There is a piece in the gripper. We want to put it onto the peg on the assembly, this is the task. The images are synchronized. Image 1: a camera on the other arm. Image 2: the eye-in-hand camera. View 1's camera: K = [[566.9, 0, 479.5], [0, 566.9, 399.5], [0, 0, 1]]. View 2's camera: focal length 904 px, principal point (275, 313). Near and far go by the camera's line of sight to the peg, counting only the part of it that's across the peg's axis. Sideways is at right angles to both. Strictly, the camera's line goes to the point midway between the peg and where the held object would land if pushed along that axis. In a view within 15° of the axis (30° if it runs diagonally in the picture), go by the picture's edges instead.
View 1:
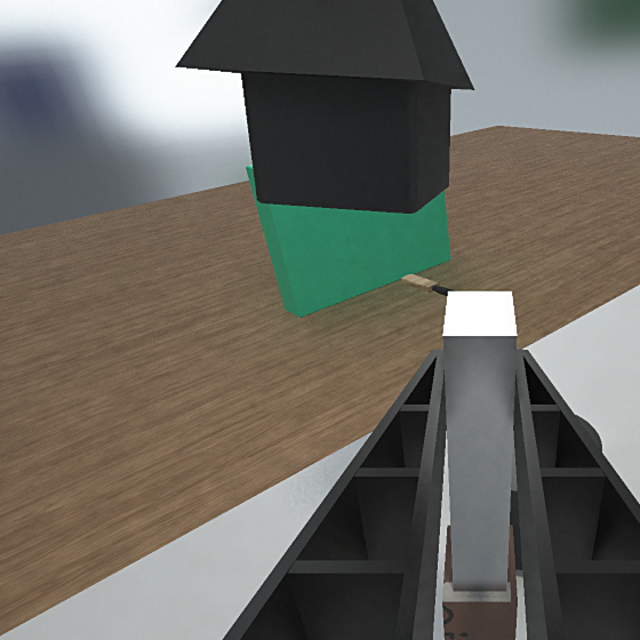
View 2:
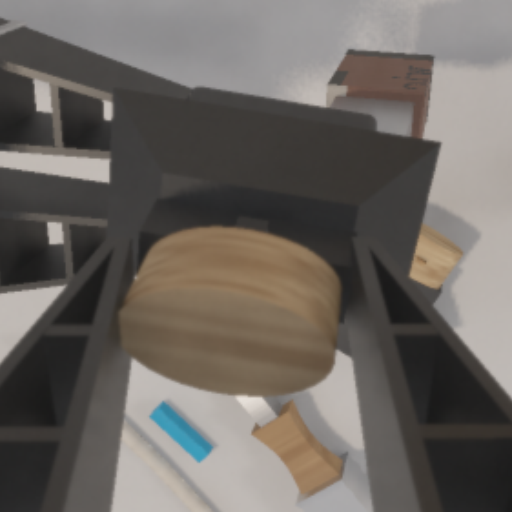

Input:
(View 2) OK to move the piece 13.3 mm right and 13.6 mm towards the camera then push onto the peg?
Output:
Not yet. That move goes the wrong way. Swing the piece's rear end 6° left, pivoting on its leading end. Roll it 6° counterclockwise, as seen from its rear end. Move the piece 13.3 mm right and 13.6 mm away from the camera. Then guide it straight on.
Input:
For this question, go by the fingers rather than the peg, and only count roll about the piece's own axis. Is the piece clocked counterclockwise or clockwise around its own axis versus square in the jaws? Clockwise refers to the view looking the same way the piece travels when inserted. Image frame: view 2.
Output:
clockwise
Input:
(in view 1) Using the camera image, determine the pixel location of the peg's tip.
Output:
(479, 311)
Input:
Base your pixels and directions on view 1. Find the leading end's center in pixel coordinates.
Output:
(365, 193)
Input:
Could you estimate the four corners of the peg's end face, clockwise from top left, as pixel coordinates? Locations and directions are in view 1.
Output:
(448, 291), (511, 291), (516, 335), (443, 335)
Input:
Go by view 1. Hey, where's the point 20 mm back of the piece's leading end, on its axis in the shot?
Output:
(358, 39)
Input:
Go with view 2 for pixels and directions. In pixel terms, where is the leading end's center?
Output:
(275, 167)
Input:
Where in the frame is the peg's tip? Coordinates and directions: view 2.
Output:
(335, 222)
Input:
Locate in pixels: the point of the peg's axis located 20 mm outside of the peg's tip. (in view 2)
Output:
(318, 266)
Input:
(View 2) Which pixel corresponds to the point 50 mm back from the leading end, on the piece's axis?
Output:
(226, 336)
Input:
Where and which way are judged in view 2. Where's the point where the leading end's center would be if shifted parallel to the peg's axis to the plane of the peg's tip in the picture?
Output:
(300, 127)
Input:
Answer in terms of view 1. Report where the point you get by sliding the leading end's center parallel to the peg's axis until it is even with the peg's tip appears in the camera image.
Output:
(379, 329)
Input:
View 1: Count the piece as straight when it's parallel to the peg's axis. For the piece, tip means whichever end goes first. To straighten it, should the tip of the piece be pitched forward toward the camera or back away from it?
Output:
The tip should be pitched back away from the camera.
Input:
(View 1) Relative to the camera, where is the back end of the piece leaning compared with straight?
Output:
Away from the camera
